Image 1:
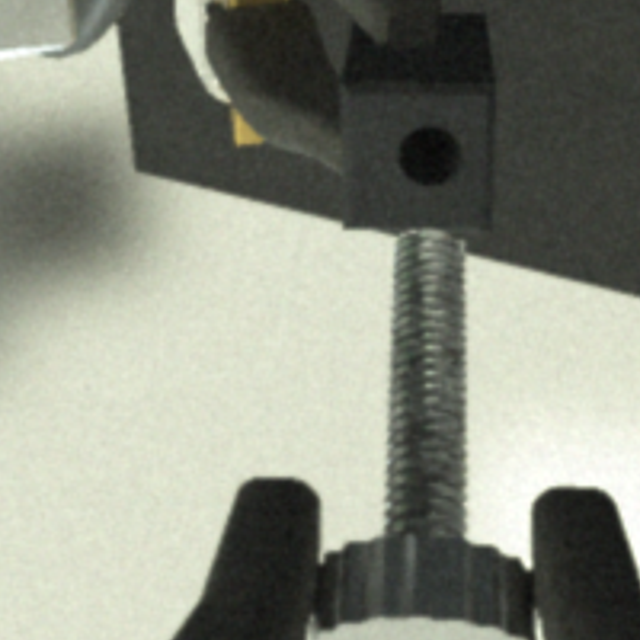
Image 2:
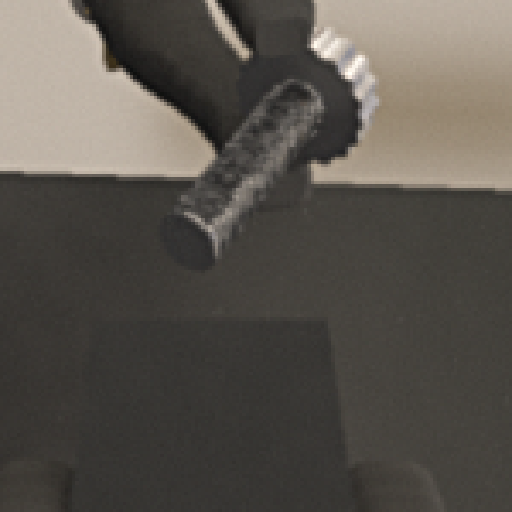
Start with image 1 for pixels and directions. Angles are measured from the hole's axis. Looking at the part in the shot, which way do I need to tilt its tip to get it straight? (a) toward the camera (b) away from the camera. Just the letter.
b
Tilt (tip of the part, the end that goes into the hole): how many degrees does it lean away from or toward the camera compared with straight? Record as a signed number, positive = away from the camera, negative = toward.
-27°
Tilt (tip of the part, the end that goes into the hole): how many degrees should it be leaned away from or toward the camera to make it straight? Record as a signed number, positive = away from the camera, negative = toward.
27°
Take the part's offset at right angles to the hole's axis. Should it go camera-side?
No.
